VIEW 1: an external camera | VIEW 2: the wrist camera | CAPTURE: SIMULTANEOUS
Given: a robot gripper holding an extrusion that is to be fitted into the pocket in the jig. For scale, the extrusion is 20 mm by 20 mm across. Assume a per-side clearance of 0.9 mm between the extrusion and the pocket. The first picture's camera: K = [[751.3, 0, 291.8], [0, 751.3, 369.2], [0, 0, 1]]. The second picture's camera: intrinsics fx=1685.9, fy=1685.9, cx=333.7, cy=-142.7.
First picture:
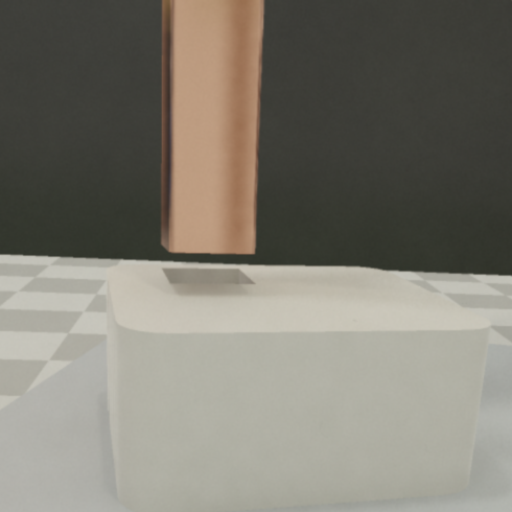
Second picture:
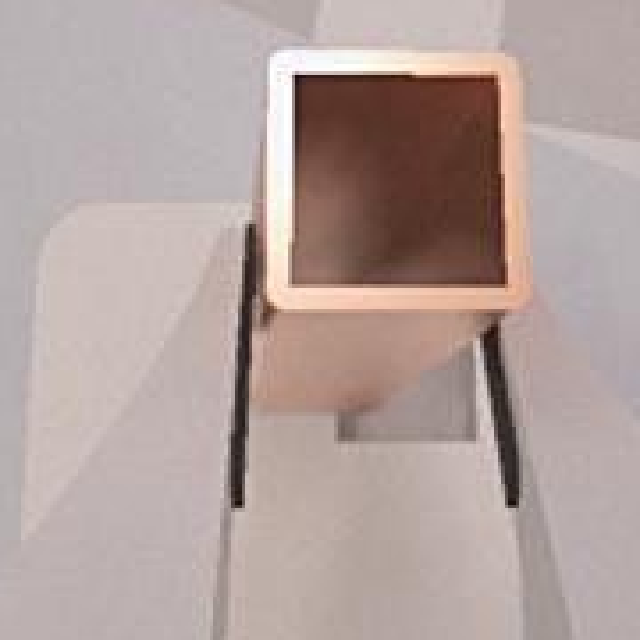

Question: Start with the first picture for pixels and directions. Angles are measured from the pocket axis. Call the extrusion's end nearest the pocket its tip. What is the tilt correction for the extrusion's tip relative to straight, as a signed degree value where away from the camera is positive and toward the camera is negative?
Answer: +3°
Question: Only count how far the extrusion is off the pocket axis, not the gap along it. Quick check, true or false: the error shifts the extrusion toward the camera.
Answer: True
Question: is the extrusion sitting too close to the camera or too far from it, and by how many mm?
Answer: too close to the camera, 16 mm
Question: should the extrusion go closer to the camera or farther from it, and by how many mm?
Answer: farther from the camera, 16 mm
